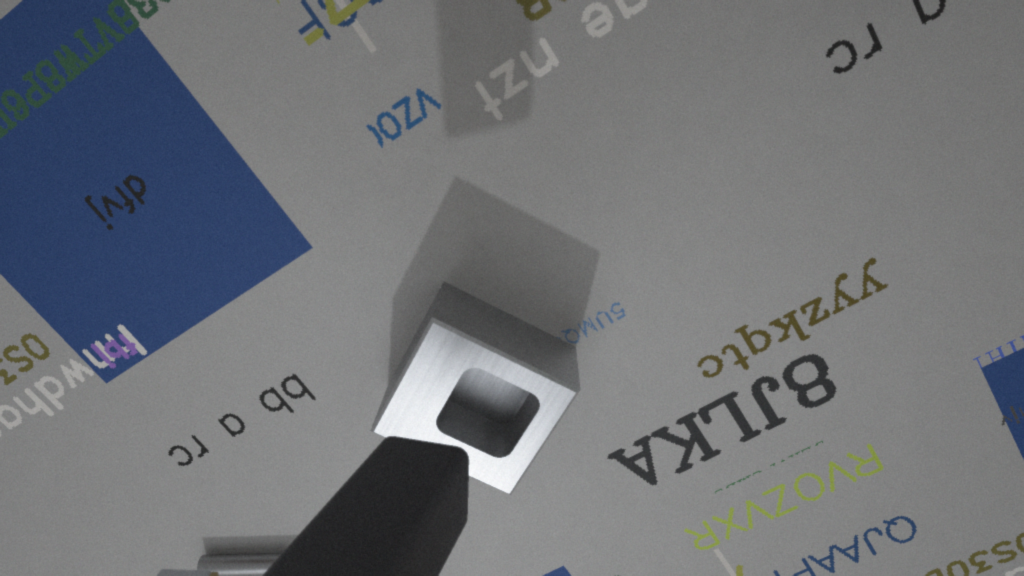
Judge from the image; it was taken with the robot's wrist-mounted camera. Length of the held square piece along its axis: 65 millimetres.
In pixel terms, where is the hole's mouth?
[487, 414]

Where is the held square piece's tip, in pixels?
[424, 482]

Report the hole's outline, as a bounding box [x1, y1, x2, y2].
[430, 362, 545, 462]

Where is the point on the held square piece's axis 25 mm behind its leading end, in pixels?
[369, 561]

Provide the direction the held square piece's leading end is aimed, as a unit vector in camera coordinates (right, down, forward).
[0.24, -0.25, 0.94]

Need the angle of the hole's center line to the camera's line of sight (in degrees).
33°

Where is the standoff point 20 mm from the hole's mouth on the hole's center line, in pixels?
[481, 466]

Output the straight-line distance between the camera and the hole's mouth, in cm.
17.0 cm

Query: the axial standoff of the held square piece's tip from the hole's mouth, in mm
29.9 mm

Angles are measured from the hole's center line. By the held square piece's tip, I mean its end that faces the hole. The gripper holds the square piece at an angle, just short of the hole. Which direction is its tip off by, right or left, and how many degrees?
Right, 13 degrees

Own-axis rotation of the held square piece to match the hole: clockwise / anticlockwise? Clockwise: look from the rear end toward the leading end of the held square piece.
clockwise

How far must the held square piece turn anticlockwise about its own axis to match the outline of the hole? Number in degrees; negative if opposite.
-26

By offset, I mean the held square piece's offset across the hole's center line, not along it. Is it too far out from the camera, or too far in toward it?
Too far in toward the camera, 1.6 mm.

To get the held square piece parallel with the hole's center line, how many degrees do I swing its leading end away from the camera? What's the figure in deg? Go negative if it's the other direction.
-5

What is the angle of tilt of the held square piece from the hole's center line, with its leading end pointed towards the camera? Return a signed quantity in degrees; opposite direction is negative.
-5
